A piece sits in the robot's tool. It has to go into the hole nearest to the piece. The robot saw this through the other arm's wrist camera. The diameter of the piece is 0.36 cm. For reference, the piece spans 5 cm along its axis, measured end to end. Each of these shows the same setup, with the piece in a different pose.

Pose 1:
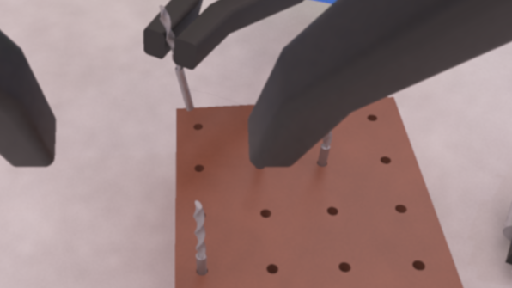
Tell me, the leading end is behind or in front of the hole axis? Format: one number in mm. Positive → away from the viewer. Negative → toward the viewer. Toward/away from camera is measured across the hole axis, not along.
1.7
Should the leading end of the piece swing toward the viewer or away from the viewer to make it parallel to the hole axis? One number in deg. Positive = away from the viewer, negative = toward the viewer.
-1
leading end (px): [190, 108]

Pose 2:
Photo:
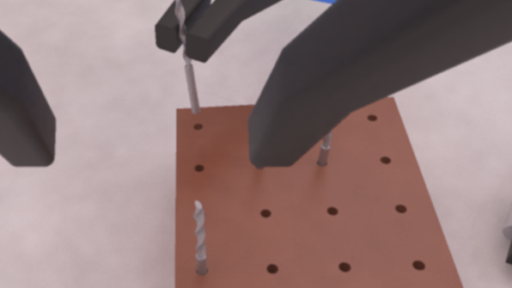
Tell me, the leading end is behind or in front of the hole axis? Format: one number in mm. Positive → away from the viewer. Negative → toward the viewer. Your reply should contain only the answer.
-0.9
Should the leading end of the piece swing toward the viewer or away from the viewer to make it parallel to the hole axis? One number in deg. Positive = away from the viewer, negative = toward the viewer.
7
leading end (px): [196, 112]

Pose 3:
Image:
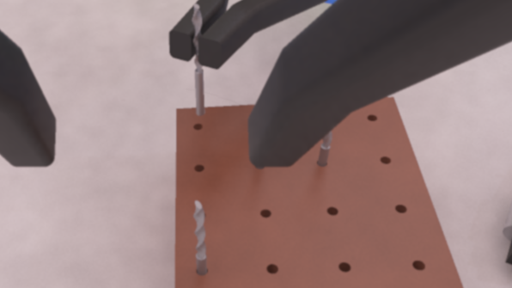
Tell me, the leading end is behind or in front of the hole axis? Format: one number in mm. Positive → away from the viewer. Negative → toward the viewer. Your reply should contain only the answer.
-2.9
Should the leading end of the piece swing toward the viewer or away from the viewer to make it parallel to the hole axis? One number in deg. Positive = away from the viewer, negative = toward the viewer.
0
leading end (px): [200, 113]

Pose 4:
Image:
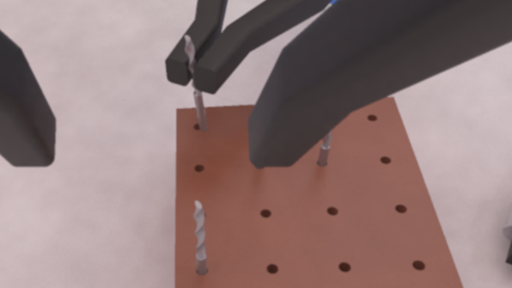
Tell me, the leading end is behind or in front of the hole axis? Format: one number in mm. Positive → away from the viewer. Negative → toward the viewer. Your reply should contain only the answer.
-2.5
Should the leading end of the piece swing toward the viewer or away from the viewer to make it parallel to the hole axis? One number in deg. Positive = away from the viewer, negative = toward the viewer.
-5
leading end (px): [203, 128]

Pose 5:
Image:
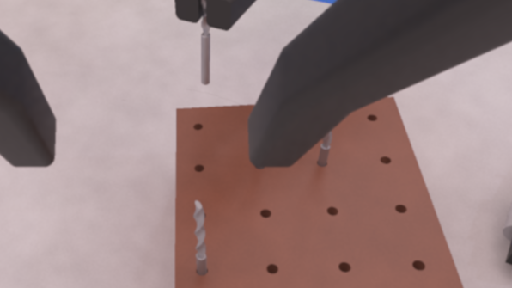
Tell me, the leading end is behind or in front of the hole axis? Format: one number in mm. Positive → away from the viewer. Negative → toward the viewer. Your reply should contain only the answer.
-2.2
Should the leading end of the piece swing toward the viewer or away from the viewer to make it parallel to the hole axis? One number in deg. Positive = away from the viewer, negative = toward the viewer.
0
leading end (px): [205, 82]
